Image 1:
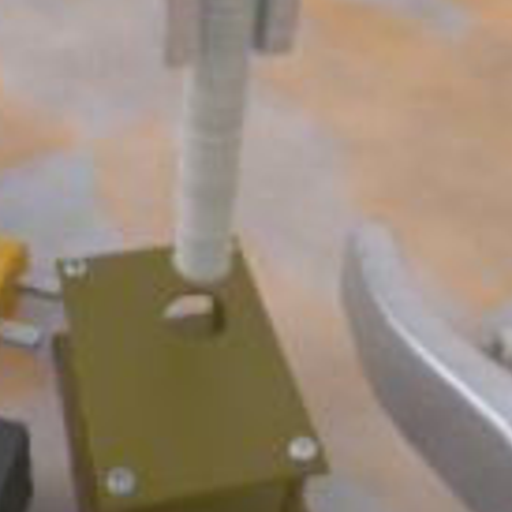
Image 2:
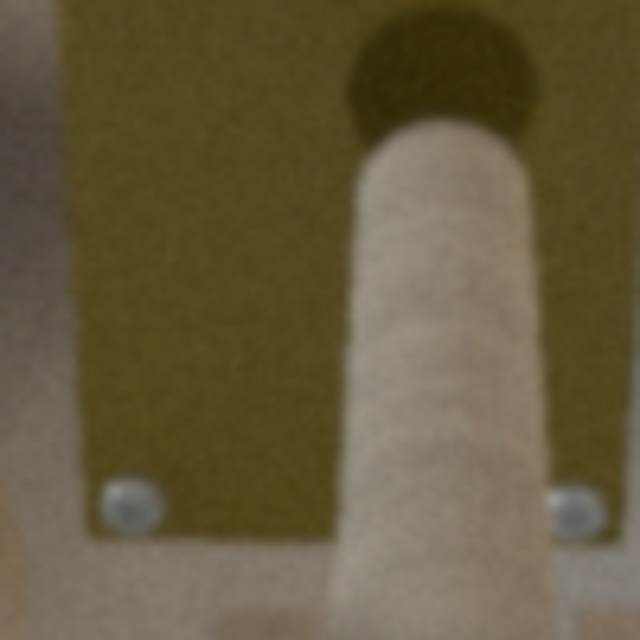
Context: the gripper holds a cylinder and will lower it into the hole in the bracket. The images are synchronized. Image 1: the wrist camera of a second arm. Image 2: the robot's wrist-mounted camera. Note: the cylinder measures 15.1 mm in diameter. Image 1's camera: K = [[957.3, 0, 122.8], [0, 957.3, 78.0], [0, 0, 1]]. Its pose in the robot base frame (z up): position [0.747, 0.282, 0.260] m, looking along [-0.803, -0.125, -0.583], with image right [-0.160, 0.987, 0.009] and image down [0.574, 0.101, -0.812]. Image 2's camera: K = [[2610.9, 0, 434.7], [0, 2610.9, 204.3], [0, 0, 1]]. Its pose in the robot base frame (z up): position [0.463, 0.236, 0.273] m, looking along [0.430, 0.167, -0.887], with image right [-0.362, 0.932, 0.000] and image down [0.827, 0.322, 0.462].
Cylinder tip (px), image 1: (201,261)
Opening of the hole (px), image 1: (197,315)
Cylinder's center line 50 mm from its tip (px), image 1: (213,117)
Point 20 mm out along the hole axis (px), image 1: (201,266)
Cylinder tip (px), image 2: (443,198)
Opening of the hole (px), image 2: (443,94)
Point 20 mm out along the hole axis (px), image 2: (443,189)
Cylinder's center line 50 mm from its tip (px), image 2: (445,518)
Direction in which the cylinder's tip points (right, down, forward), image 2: [0.00, -0.46, 0.89]
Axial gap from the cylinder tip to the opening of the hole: 21.8 mm
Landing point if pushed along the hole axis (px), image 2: (443,94)
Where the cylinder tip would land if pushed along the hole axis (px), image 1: (197,315)
